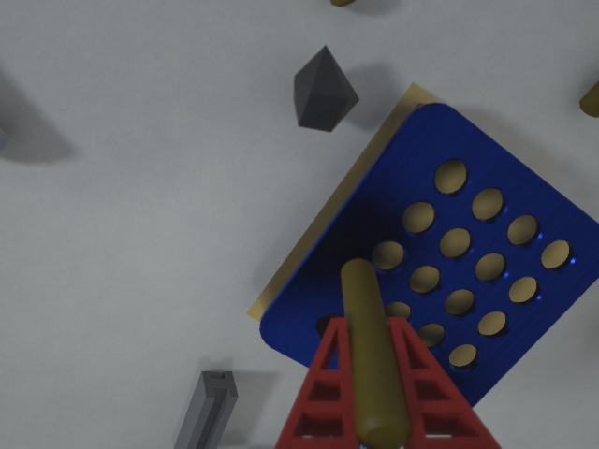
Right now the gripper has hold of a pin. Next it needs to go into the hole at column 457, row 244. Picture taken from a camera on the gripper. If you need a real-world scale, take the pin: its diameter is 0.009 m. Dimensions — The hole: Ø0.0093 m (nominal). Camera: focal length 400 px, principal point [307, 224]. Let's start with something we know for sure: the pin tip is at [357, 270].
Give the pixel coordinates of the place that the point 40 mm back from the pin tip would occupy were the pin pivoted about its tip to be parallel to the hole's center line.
[398, 369]

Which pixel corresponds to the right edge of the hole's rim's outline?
[473, 244]

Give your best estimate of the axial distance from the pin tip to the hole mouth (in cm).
0.52 cm

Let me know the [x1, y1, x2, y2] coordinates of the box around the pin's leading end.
[344, 260, 370, 281]

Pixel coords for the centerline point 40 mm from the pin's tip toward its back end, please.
[378, 398]

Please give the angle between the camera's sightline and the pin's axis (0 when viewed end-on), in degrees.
34.5°

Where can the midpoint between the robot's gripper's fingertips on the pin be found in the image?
[366, 327]

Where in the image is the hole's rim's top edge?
[459, 229]

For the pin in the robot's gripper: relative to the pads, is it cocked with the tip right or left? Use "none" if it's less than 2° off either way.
none

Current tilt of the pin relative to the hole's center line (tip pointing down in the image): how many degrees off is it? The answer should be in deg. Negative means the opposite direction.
-9.1

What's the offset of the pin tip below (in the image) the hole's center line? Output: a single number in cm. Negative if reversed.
0.48

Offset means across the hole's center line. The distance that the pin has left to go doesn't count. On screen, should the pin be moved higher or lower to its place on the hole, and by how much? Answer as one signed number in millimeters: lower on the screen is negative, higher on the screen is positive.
+4.8 mm

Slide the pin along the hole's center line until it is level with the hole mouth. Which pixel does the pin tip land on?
[354, 262]

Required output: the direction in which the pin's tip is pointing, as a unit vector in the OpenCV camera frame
[0.02, -0.46, 0.89]

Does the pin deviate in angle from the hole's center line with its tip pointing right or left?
Right

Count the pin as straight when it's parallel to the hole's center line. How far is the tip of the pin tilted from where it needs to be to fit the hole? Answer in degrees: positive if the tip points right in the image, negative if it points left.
+4.3°

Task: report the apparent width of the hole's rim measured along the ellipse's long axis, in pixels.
34 px

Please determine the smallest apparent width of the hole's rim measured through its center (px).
29 px
